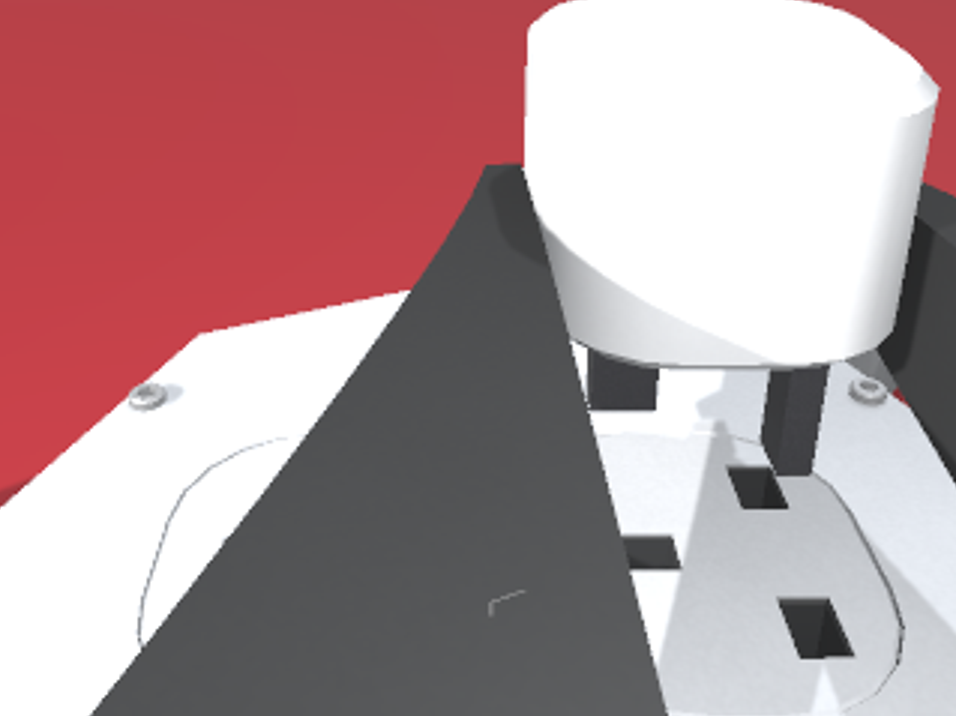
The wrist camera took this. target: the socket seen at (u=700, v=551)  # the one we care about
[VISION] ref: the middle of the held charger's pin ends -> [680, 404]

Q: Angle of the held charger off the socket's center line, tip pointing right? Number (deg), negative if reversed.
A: 0.1
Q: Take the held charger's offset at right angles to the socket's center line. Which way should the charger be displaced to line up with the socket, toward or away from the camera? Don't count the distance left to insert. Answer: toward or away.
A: toward
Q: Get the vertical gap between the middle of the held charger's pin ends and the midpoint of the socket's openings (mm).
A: 9.5
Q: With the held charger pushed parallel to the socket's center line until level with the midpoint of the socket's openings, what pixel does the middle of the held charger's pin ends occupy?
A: [674, 466]
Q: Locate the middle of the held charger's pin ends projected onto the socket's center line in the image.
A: [708, 484]
